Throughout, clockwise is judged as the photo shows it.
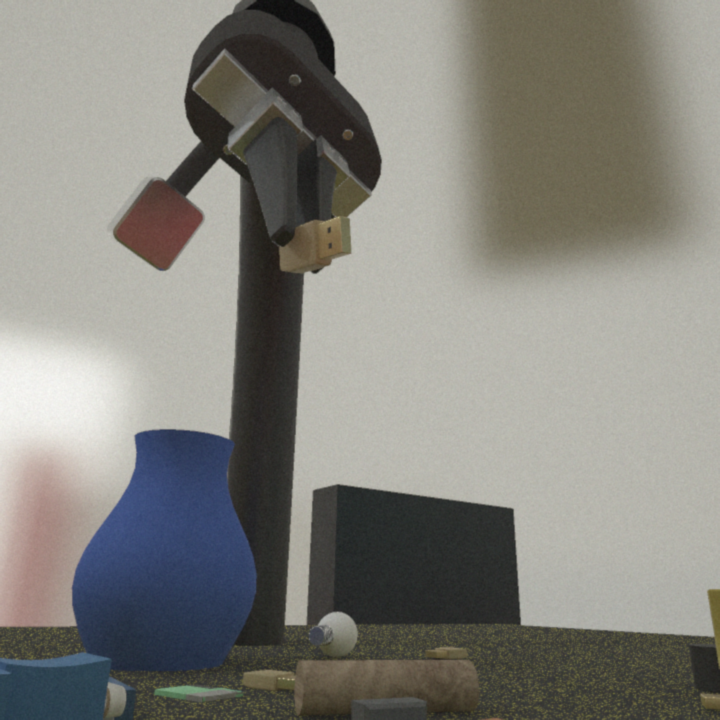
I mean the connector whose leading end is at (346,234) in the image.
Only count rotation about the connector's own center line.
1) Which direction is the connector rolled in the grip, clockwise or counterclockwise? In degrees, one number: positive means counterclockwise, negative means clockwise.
30

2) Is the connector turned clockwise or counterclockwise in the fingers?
counterclockwise
